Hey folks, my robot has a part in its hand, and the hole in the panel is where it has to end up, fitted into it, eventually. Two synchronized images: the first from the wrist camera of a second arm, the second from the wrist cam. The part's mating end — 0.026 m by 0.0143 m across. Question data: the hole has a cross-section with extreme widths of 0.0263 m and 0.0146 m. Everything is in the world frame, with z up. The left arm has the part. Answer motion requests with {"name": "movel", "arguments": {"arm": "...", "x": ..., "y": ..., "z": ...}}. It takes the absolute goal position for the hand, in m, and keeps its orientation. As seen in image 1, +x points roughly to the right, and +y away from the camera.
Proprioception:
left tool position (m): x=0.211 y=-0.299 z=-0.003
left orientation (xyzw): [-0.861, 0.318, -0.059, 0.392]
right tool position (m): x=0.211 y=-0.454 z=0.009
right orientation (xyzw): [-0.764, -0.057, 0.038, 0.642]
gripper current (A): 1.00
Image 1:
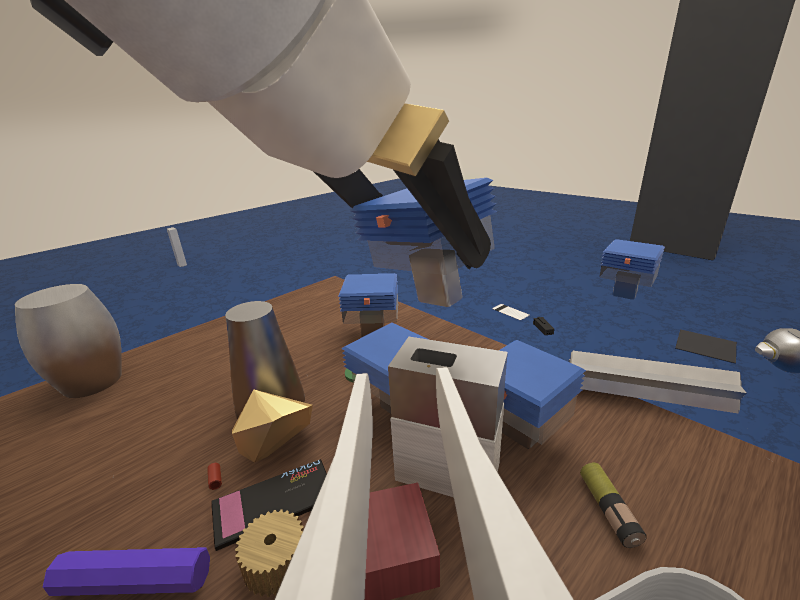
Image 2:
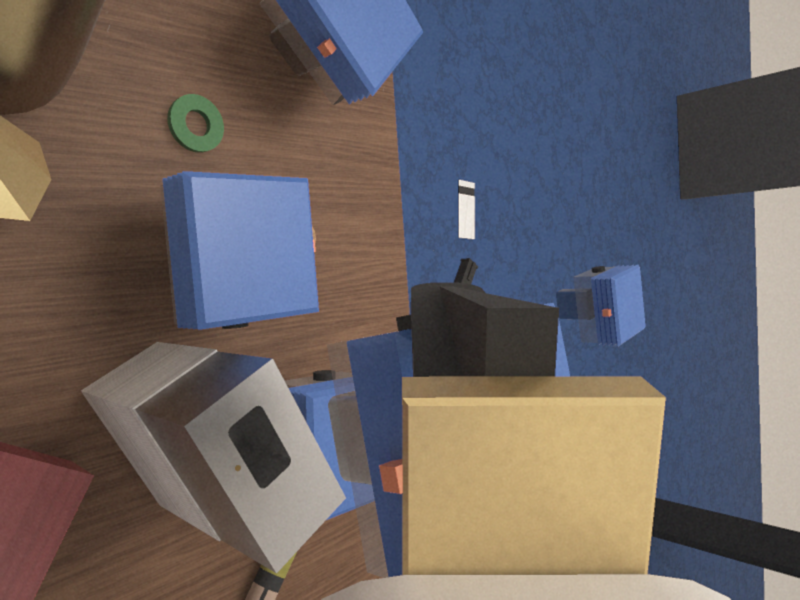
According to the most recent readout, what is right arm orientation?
[-0.764, -0.057, 0.038, 0.642]

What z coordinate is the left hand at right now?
-0.003 m

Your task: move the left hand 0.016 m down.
{"name": "movel", "arguments": {"arm": "left", "x": 0.211, "y": -0.299, "z": -0.019}}

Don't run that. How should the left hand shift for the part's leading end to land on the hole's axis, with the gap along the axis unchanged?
{"name": "movel", "arguments": {"arm": "left", "x": 0.207, "y": -0.313, "z": -0.003}}
